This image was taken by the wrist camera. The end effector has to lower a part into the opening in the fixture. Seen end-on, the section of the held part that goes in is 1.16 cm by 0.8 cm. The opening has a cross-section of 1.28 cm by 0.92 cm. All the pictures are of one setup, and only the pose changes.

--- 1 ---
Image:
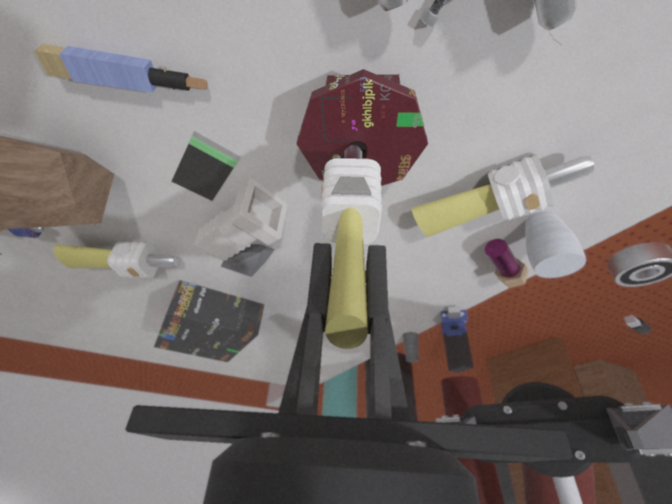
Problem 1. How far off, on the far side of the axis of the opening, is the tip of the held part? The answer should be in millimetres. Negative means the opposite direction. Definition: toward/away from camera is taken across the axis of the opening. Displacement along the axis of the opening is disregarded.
0
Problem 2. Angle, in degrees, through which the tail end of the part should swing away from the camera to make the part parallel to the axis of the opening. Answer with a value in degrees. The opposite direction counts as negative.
0

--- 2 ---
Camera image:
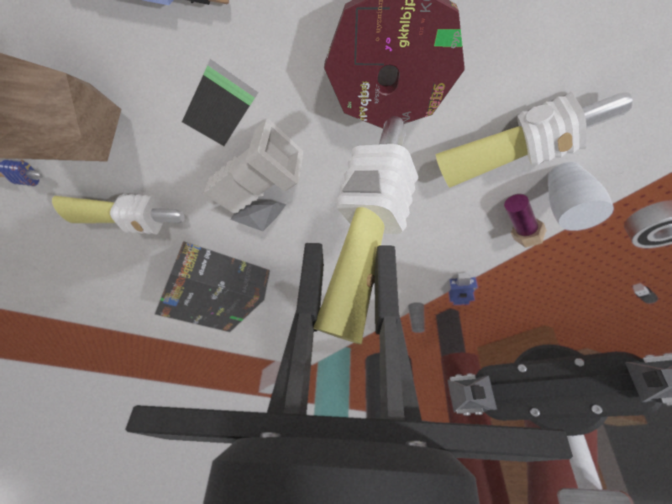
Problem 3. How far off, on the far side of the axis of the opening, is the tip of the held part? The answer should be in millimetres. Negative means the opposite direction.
6
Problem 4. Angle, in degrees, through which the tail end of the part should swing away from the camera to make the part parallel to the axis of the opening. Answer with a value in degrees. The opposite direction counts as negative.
-14

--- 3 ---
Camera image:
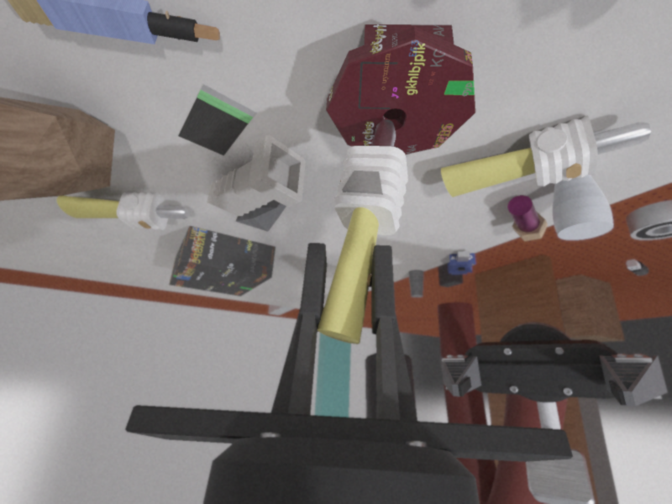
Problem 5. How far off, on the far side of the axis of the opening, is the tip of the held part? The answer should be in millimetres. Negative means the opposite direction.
1

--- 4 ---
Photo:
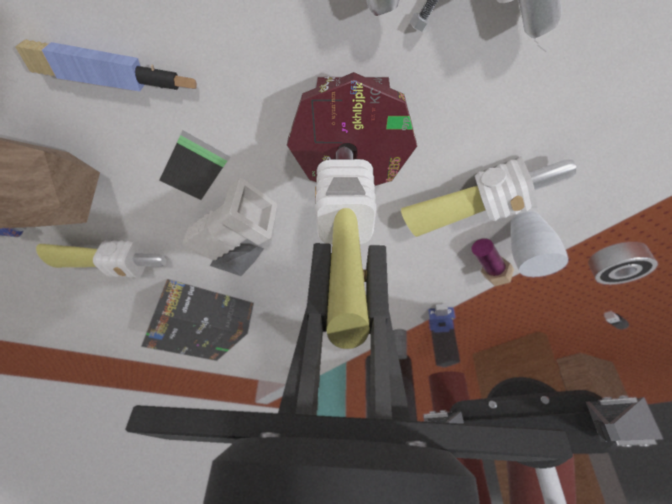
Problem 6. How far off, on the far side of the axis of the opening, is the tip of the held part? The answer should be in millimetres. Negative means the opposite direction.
0
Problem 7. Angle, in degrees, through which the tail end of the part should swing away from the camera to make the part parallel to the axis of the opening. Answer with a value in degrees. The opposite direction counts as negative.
2

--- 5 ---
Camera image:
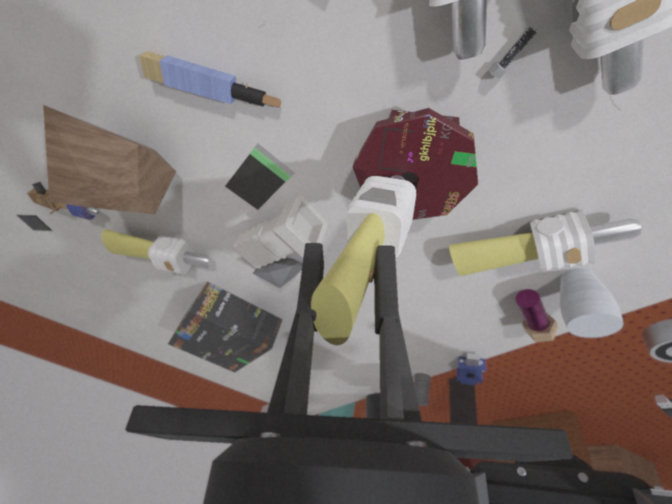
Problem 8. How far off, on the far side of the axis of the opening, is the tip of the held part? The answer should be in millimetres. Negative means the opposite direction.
0
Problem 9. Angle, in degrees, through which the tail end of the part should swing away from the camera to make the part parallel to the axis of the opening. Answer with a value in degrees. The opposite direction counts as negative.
9

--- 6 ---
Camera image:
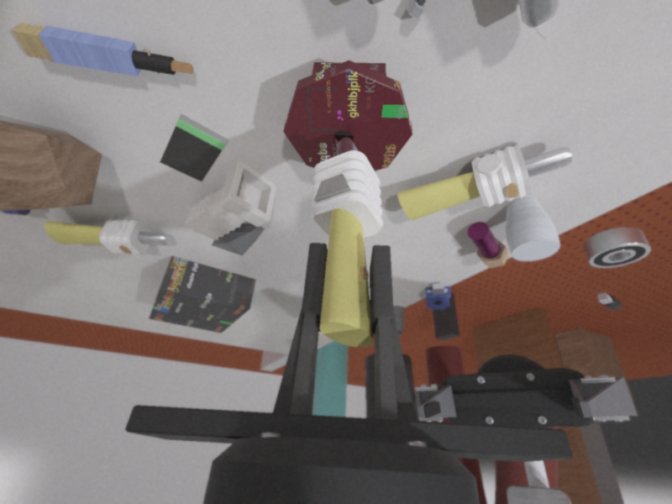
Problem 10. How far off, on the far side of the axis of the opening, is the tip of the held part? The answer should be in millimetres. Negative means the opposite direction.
-4
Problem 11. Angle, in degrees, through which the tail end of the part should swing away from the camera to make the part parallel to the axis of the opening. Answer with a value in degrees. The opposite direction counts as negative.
1

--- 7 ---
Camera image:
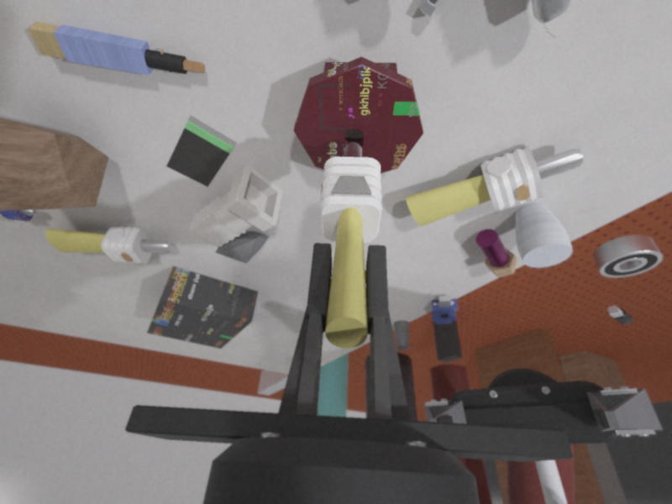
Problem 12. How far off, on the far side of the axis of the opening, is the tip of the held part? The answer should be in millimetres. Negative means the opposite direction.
0
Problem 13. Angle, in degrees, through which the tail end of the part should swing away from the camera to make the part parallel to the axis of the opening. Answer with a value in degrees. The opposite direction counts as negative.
0

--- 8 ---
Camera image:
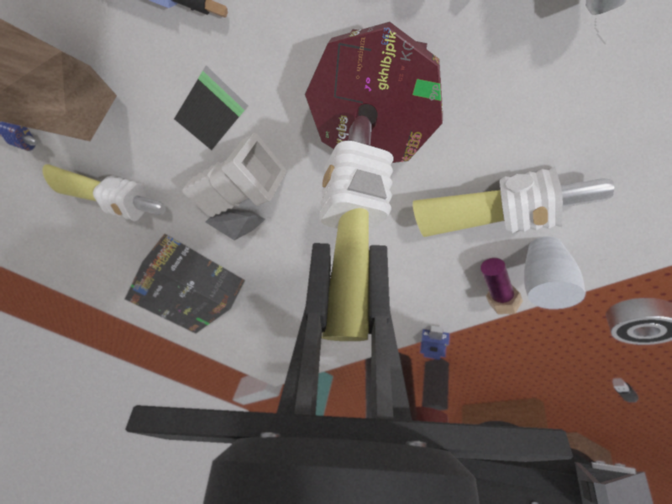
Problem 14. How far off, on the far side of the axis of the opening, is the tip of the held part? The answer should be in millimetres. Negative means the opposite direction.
-1
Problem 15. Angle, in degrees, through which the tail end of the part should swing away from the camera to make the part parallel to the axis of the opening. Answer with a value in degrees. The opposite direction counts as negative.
-18
